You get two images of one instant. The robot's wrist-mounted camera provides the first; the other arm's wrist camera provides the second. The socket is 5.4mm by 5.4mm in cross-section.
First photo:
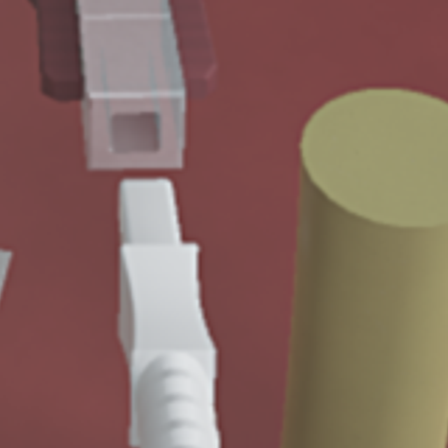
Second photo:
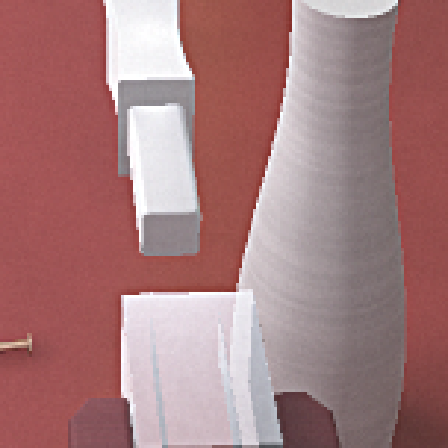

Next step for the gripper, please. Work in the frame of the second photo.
It's lined up and straight, so slide it straight in.
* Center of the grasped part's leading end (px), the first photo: [144, 199]
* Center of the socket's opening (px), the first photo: [135, 133]
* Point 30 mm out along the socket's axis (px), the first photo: [164, 344]
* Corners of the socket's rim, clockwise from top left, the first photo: [110, 113], [161, 112], [160, 152], [110, 153]
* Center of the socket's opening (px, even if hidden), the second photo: [185, 335]
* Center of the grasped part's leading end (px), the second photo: [171, 234]
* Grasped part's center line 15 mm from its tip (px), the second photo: [153, 112]
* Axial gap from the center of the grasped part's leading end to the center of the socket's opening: 11 mm
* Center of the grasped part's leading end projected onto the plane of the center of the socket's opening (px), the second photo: [185, 335]
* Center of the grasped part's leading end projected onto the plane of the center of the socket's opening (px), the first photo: [135, 133]
